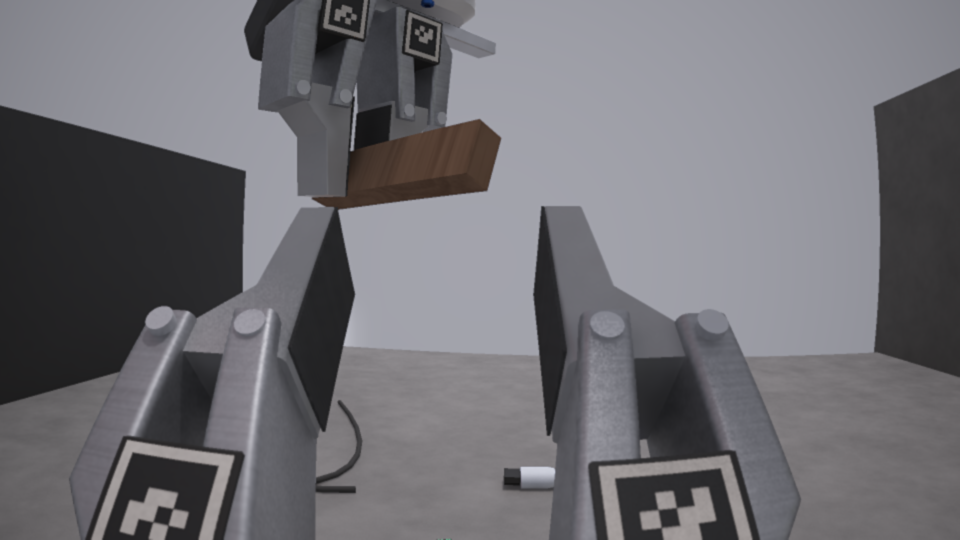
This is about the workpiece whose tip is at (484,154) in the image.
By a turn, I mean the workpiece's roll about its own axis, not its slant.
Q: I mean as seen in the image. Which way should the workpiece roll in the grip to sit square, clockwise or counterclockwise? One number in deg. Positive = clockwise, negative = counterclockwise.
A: -21
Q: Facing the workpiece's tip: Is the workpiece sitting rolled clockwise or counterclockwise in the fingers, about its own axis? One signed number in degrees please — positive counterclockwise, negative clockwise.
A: -21
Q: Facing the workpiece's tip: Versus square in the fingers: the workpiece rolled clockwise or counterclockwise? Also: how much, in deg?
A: Clockwise, 21 deg
